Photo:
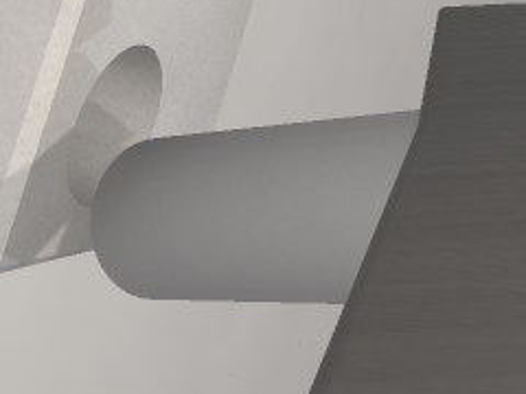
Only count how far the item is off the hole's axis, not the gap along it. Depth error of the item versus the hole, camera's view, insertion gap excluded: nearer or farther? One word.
farther

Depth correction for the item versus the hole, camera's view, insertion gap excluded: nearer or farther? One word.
nearer

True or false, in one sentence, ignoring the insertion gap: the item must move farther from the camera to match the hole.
False, it must not move farther from the camera.

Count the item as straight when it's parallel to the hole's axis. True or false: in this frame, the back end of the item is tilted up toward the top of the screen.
True

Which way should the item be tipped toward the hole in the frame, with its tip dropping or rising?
rising

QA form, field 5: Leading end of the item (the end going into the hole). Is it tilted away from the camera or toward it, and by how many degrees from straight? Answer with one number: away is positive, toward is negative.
32°

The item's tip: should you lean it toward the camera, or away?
toward

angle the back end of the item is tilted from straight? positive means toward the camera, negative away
+32°

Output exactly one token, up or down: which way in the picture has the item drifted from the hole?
down

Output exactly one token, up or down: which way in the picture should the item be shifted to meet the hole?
up
